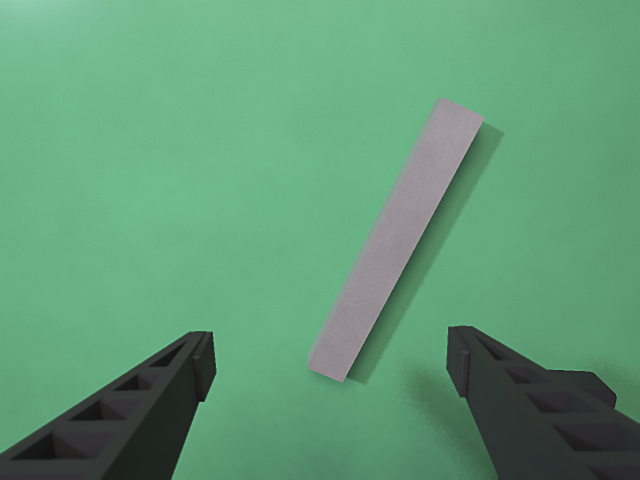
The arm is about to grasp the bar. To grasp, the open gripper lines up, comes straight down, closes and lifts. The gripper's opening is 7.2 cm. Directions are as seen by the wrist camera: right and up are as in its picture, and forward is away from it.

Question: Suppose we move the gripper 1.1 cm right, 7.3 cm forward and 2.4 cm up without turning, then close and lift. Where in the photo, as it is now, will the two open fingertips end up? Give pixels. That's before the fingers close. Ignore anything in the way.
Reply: [273, 262] and [427, 259]

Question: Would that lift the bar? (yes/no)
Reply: yes

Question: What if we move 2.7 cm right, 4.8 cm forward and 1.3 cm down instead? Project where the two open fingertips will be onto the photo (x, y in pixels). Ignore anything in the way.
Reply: [306, 355] and [480, 352]

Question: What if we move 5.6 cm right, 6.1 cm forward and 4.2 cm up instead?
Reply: [372, 224] and [536, 220]
